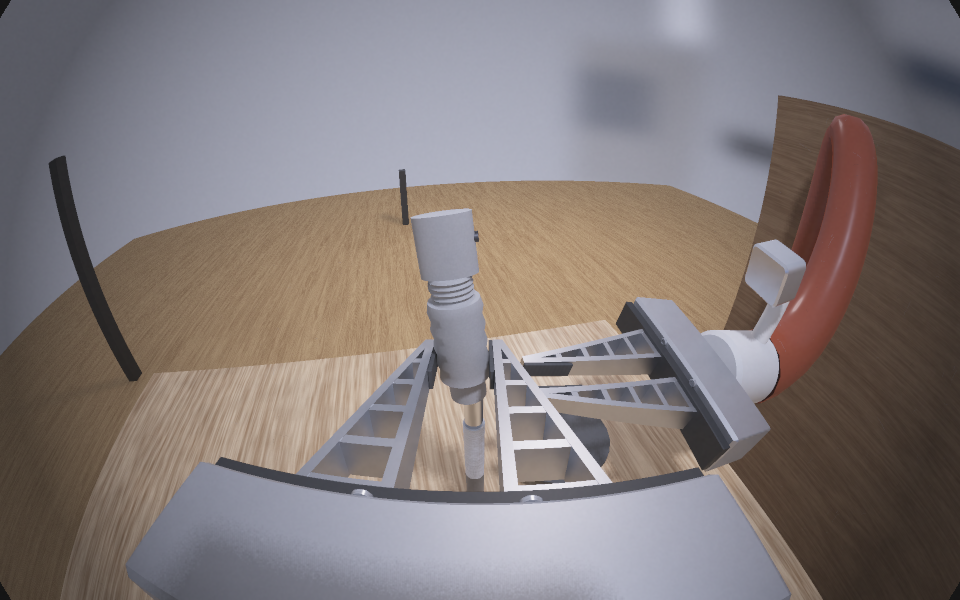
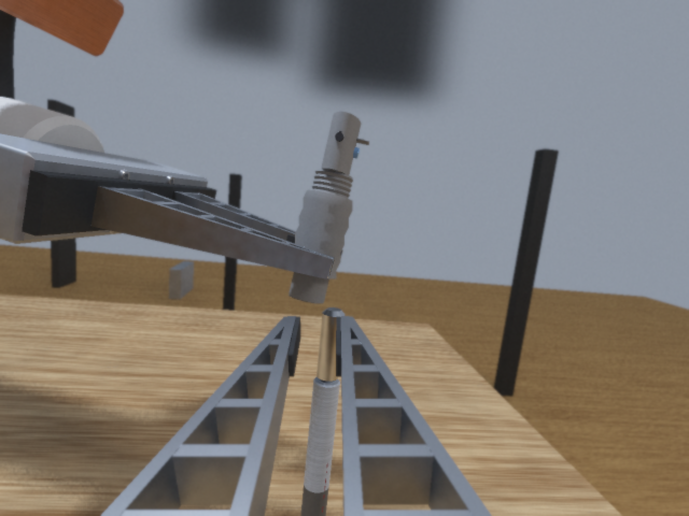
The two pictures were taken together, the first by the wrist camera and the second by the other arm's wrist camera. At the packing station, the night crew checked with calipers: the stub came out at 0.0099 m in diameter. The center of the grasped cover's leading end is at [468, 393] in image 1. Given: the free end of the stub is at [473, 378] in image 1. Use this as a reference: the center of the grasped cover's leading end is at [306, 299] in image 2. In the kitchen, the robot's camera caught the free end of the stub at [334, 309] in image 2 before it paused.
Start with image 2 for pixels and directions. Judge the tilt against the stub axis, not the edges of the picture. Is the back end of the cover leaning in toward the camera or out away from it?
away
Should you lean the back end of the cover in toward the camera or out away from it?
toward
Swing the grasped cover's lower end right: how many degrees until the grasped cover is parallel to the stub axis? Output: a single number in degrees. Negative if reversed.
8
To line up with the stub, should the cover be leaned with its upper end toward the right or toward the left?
Its upper end should be leaned toward the left.
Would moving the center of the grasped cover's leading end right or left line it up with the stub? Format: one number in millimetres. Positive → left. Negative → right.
-12.4
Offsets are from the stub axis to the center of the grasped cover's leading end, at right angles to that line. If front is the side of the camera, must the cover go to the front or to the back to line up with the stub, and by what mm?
To the front, 3.5 mm.
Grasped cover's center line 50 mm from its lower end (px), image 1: [451, 287]
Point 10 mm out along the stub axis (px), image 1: [472, 362]
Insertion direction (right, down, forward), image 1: [0.00, 0.86, 0.50]
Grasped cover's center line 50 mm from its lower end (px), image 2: [332, 185]
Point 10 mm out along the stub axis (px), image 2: [336, 286]
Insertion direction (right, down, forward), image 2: [-0.10, 0.98, 0.17]
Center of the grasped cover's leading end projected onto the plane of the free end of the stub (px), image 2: [305, 304]
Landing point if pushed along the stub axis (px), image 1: [469, 397]
